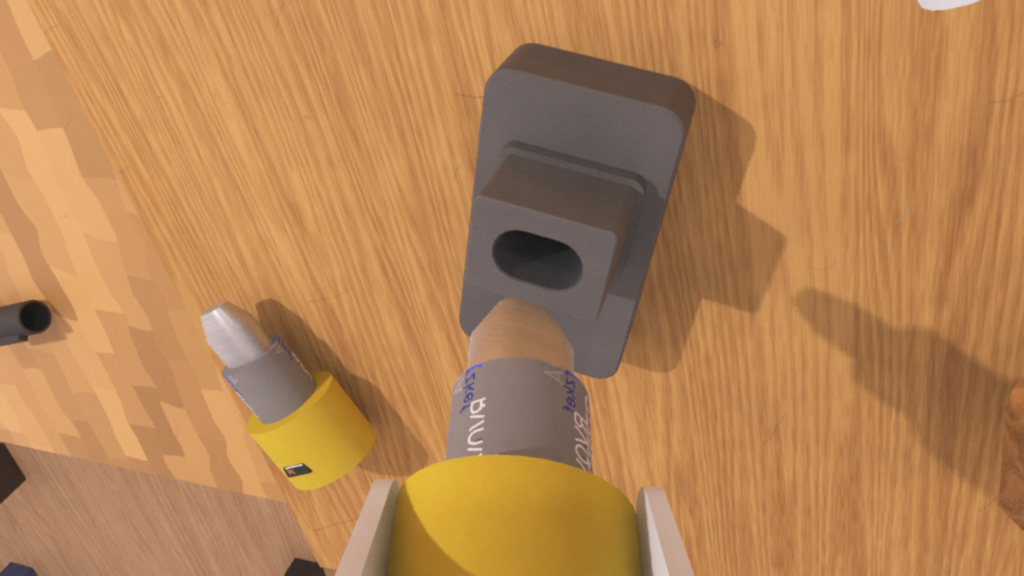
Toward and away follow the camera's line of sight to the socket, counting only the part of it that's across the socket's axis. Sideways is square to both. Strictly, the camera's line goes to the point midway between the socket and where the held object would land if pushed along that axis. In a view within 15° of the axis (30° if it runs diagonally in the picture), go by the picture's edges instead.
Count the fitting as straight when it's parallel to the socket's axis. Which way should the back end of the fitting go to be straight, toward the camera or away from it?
Toward the camera, by 3°.

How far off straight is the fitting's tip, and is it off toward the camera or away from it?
3°, toward the camera

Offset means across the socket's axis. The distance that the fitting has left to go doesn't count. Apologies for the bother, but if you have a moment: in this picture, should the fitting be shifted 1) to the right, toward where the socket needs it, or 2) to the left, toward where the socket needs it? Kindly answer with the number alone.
2

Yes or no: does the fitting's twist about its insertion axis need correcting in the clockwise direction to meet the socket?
No

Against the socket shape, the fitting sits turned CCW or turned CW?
CW

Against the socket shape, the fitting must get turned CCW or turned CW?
CCW

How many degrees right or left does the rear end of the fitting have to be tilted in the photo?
18° left.

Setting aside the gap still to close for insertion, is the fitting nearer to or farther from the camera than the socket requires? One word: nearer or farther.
nearer

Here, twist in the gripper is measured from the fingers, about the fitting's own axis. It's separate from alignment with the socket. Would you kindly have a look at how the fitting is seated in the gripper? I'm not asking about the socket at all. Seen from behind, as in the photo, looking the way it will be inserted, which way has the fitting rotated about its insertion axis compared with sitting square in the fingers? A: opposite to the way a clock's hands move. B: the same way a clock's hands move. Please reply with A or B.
B

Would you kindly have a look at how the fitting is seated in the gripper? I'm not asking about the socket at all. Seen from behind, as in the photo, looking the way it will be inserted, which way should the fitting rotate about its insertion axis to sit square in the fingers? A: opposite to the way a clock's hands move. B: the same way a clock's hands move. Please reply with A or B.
A

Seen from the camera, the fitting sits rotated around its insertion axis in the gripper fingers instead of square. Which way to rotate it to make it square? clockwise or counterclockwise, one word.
counterclockwise
